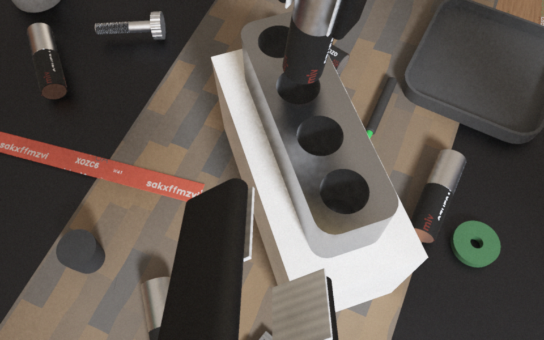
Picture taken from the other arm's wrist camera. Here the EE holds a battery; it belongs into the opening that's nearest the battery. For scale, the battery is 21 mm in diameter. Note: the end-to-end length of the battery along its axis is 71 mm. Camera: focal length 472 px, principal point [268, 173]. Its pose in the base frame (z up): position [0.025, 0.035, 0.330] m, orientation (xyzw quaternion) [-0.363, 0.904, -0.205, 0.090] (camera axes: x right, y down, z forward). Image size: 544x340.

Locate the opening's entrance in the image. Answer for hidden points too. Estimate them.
[298, 85]
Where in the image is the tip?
[302, 67]
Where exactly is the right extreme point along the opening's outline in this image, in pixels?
[320, 87]
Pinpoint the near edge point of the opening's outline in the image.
[296, 104]
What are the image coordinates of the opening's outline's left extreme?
[276, 84]
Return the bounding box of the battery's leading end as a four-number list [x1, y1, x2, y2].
[282, 50, 323, 84]
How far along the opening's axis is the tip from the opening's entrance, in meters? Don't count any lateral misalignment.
0.010 m
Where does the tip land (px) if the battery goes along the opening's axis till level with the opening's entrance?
[301, 79]
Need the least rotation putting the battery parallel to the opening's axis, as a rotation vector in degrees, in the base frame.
[-1, 7, 0]
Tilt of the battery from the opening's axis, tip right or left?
Left
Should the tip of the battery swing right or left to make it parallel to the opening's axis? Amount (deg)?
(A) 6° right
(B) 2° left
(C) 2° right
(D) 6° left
A
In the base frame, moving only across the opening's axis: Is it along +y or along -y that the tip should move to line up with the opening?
+y
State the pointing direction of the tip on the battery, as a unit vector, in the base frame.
[0.12, 0.01, -0.99]
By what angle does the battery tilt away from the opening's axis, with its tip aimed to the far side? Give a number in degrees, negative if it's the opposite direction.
4
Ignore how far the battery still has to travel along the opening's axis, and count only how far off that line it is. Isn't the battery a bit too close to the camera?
No
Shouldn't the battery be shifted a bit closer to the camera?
Yes
